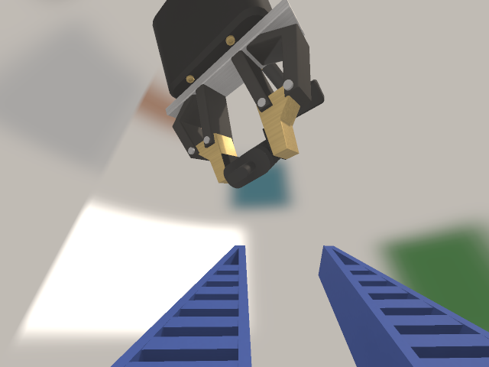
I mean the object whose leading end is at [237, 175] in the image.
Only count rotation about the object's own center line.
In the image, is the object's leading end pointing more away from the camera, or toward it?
toward
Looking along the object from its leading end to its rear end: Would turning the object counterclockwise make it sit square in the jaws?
no
